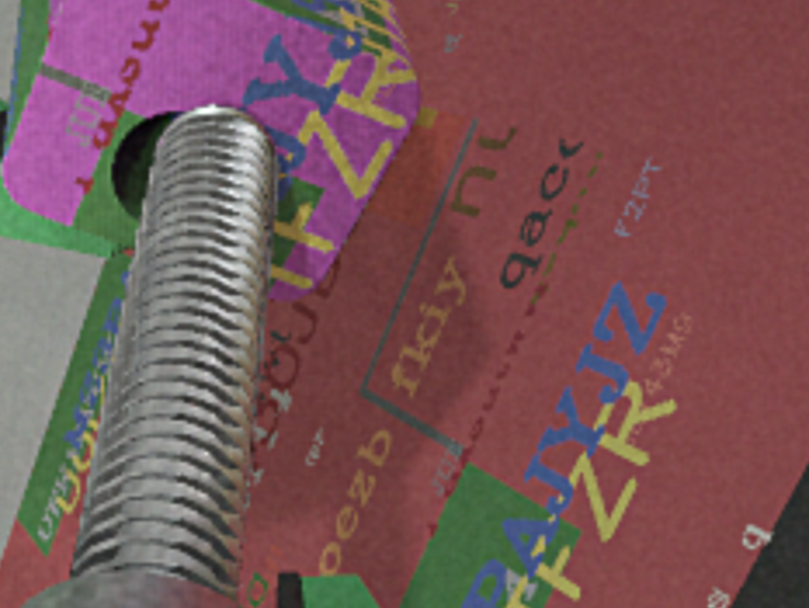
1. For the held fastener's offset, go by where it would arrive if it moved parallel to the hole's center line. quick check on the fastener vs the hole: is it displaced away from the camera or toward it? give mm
toward the camera, 2.1 mm
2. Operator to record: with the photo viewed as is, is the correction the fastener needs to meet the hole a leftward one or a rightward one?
Leftward
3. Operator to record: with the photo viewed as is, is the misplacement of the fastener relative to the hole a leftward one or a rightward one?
Rightward
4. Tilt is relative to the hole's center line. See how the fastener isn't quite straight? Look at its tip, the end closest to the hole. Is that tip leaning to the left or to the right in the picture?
Right
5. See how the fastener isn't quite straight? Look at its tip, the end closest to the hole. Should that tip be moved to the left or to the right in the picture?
Left
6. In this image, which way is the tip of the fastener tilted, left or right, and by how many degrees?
Right, 7 degrees
